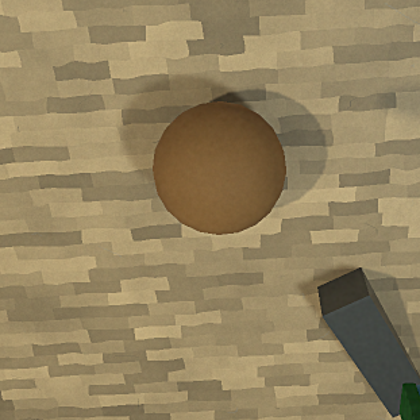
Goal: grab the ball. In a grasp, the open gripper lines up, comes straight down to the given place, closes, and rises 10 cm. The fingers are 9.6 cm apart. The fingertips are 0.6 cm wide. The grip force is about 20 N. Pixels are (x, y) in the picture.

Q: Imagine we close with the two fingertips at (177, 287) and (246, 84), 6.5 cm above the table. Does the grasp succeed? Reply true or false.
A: false
